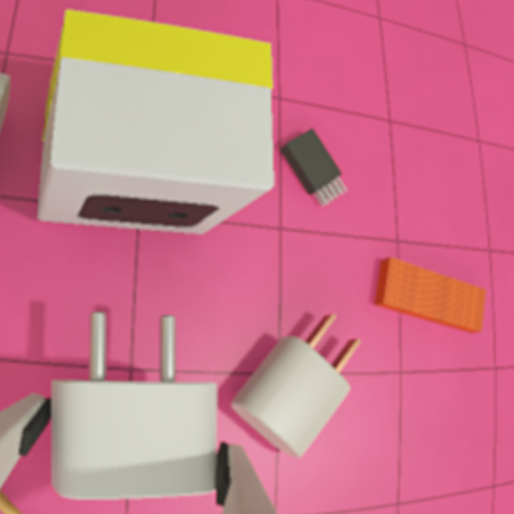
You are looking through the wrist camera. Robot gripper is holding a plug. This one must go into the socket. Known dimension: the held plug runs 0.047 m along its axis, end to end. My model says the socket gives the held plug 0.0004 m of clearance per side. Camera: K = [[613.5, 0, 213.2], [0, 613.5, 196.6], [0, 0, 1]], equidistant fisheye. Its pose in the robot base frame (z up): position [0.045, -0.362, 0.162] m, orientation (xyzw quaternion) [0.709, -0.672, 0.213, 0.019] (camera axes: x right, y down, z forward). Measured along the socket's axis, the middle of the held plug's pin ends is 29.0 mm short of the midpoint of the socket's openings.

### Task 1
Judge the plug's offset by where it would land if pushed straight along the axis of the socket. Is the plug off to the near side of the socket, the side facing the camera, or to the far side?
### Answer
near
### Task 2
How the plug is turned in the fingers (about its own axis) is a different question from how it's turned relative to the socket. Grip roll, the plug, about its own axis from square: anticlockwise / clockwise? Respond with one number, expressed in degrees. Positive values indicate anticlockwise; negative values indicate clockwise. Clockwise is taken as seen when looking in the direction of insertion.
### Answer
-17
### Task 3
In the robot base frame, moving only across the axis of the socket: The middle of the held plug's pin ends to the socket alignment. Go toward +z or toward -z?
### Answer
-z
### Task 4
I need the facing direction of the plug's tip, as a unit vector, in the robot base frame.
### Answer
[1.00, 0.01, -0.02]
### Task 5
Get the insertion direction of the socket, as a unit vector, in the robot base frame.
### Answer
[1.00, 0.00, 0.00]
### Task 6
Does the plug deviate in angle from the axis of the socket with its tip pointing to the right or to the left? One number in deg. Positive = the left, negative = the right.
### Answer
1
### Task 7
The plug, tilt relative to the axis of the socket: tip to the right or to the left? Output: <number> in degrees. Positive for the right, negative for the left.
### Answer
-1
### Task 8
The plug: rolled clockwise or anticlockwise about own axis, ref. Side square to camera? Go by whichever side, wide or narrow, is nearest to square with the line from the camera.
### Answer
Clockwise
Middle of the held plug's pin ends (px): x=133, y=314
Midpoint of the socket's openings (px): x=145, y=212
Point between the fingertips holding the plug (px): x=134, y=432
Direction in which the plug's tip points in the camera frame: [-0.01, -0.96, 0.29]
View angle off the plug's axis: 84°
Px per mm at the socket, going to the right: 3.5
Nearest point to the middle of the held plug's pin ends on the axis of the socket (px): x=142, y=316
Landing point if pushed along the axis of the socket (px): x=136, y=208
